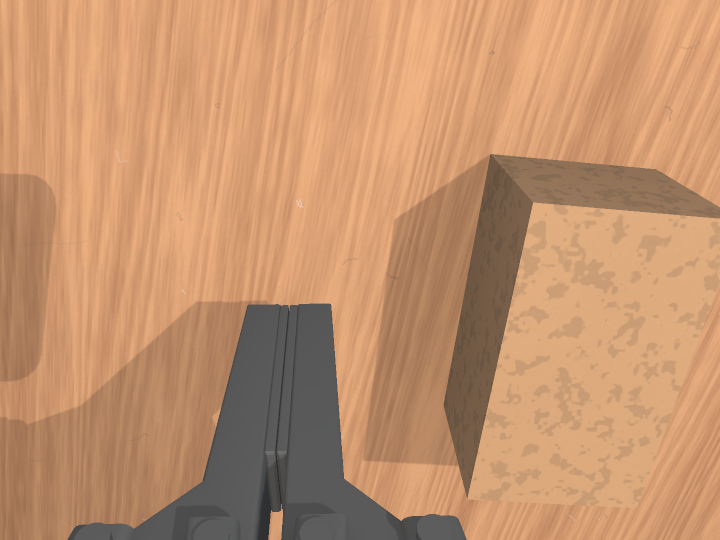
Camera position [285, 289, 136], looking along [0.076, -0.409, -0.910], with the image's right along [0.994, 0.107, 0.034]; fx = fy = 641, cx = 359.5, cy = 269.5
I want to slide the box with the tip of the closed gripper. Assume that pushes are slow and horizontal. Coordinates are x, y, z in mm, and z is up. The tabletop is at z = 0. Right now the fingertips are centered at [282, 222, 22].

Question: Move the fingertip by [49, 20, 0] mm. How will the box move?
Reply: It slides, and turns clockwise by about 25° (seen from above).

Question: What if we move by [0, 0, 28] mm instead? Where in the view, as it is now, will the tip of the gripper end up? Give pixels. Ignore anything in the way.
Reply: [280, 418]
